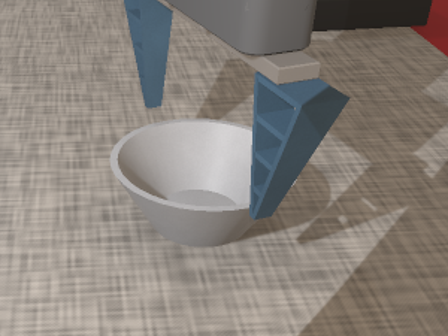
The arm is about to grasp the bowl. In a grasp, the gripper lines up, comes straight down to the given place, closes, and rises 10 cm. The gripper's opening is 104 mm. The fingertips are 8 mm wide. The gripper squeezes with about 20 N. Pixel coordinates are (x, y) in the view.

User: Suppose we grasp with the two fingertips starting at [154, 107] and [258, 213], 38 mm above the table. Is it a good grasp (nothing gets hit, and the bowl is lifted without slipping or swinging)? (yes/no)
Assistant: no
